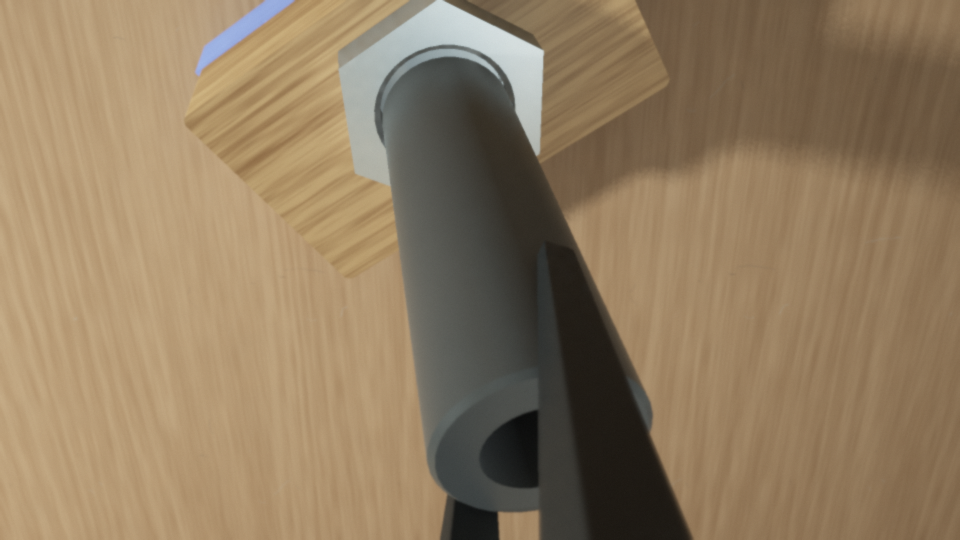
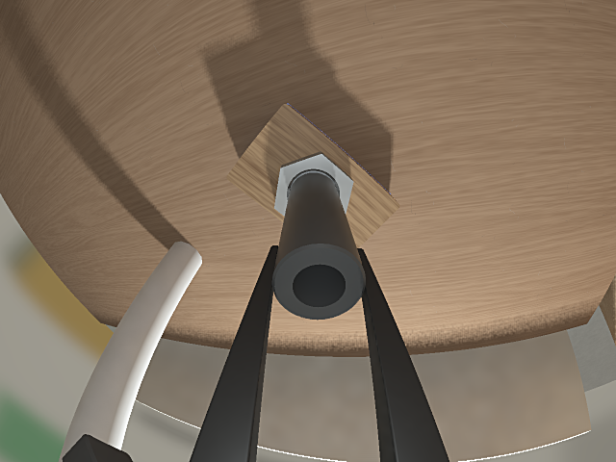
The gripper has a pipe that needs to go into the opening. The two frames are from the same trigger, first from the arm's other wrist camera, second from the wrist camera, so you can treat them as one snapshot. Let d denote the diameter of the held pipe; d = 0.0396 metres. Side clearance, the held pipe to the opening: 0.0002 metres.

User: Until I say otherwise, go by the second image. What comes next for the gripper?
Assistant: It's lined up and straight, so slide it straight in.
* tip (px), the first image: [447, 119]
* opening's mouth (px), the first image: [445, 114]
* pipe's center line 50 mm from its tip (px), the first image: [473, 210]
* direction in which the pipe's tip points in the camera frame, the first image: [-0.17, -0.62, 0.76]
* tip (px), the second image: [313, 196]
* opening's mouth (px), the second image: [313, 195]
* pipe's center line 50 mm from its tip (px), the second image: [315, 219]
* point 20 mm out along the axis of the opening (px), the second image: [313, 202]
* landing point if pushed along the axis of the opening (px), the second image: [313, 195]
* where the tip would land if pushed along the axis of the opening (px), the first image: [445, 114]
